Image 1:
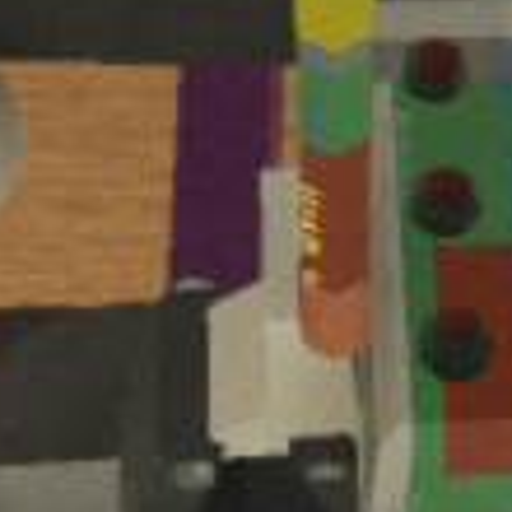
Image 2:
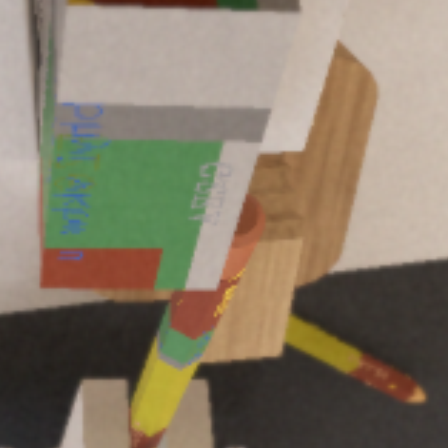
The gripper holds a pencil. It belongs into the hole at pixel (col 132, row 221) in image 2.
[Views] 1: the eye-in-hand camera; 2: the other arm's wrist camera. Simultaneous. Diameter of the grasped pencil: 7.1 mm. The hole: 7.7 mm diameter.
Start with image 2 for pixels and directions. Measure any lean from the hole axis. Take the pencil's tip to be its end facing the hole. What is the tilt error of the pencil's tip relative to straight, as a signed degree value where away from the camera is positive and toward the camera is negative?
-10°
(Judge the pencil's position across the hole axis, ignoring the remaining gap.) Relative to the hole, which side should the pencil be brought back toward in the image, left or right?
Left
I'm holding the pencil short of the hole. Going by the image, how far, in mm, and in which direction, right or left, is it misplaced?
10.7 mm, right
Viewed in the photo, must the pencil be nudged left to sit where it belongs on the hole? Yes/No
Yes
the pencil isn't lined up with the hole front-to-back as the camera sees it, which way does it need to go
forward, toward the camera
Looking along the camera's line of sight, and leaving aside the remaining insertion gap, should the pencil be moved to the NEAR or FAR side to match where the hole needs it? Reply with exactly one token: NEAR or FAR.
NEAR
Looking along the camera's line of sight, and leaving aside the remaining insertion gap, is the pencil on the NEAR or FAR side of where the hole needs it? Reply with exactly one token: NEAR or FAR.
FAR
